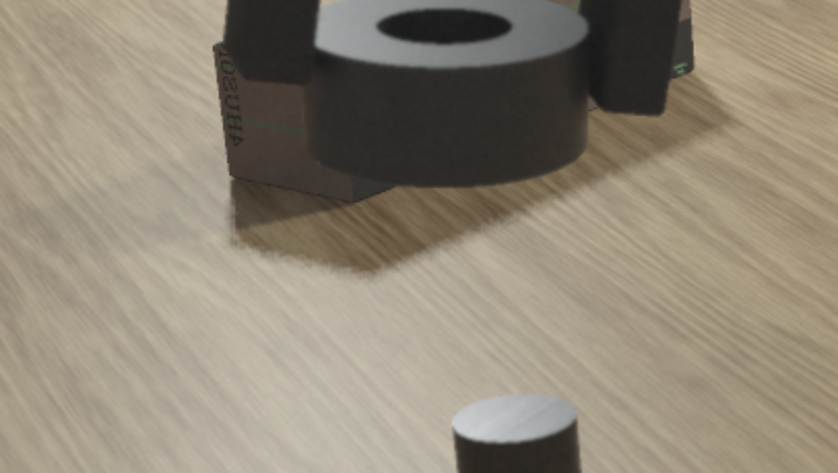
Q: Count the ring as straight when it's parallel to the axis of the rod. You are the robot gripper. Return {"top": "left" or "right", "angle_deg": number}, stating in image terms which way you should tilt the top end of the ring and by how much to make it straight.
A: {"top": "left", "angle_deg": 4}
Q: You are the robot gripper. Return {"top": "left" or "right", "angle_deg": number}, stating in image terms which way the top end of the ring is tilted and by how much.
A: {"top": "right", "angle_deg": 4}
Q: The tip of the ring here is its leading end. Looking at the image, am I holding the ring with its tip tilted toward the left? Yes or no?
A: Yes
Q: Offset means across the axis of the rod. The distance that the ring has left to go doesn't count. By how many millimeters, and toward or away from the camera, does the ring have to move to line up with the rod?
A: 2.8 mm toward the camera.
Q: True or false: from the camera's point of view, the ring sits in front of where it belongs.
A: False
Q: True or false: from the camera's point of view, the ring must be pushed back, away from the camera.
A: False
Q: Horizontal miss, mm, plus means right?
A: -4.2 mm
